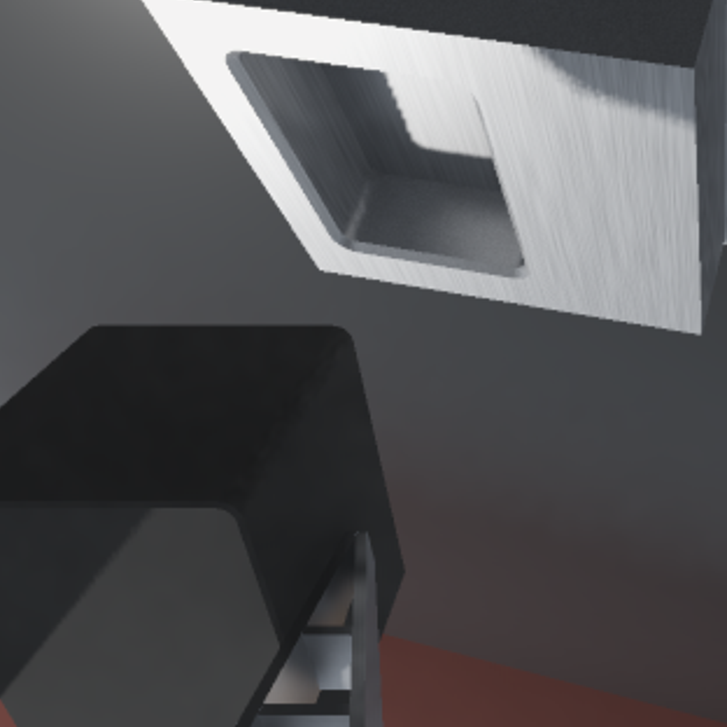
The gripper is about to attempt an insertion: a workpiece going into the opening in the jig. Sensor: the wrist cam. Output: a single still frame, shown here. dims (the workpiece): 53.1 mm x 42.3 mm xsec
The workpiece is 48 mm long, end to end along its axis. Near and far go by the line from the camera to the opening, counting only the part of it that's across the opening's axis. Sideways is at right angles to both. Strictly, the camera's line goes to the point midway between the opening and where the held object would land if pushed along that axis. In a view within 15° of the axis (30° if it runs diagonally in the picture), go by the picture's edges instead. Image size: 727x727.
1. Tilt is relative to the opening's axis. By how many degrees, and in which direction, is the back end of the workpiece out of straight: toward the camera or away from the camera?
34.1°, toward the camera
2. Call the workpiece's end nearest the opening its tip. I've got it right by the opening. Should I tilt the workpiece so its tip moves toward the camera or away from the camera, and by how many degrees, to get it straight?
Tip toward the camera, 34.1°
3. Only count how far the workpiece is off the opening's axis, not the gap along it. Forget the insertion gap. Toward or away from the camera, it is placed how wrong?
Too far away from the camera
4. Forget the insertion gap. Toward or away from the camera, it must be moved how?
Toward the camera
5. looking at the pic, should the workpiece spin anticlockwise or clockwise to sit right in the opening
clockwise
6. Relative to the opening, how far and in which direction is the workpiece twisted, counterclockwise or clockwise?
It's twisted 1.7° counterclockwise.
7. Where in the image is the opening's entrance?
(394, 179)
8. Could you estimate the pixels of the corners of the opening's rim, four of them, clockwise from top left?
(228, 56), (465, 90), (525, 276), (342, 245)
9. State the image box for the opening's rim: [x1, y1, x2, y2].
[228, 56, 525, 276]
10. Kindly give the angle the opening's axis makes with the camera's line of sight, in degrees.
57.3
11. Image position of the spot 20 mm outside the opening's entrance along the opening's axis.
(361, 262)
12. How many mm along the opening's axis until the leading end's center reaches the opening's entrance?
63 mm
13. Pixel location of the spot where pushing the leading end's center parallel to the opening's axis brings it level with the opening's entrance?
(378, 177)
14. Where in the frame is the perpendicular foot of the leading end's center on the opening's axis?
(278, 466)
